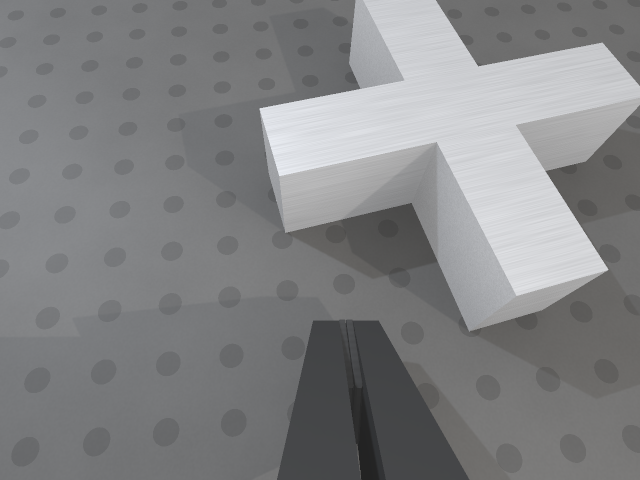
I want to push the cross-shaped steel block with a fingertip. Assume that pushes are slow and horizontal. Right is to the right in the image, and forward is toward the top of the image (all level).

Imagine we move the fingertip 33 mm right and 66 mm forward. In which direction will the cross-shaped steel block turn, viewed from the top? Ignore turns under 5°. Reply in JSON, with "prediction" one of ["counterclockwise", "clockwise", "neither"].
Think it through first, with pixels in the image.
The push goes from (344, 345) to (431, 161).
In the image, it goes mostly up.
The center of mass is at (443, 138). Projected to the push's height, it's at (436, 154).
The push's line passes through the center of mass.
Pushing up, through the center of mass, slides it with almost no turn.
Answer: {"prediction": "neither"}
